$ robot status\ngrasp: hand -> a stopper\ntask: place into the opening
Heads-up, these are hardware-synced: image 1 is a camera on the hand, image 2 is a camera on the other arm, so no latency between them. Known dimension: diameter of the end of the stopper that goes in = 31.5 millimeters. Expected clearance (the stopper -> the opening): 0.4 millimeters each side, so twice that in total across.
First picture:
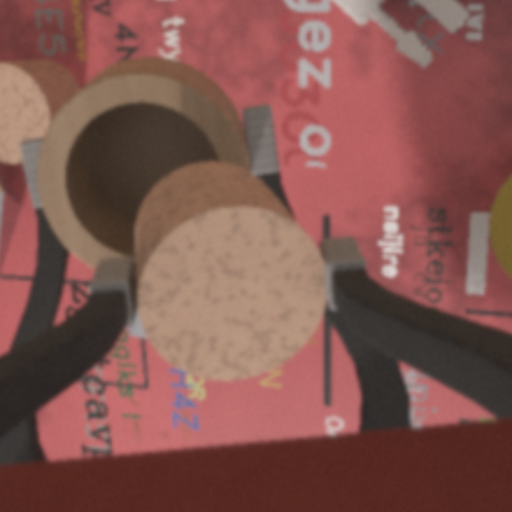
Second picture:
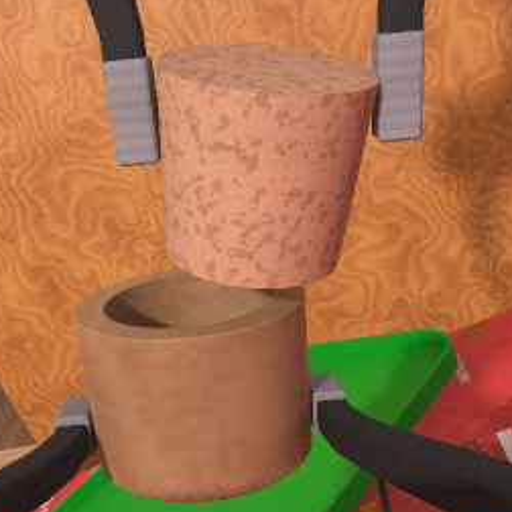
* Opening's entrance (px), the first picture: [144, 183]
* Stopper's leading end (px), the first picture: [209, 233]
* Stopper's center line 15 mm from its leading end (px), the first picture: [221, 265]
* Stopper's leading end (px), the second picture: [252, 251]
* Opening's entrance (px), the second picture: [188, 298]
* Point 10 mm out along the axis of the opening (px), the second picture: [182, 244]
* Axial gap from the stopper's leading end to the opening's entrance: 10.0 mm
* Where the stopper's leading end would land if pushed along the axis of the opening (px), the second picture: [256, 308]
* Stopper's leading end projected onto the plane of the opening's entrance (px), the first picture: [210, 220]

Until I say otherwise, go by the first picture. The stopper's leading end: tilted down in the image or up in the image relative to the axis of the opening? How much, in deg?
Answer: 7° up

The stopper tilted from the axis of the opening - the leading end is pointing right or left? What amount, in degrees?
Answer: 9° left

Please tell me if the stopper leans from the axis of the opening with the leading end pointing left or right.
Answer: Left

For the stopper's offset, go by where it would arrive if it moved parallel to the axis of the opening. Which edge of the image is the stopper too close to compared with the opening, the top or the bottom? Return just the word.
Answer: bottom

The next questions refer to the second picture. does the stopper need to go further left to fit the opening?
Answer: yes

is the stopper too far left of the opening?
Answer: no
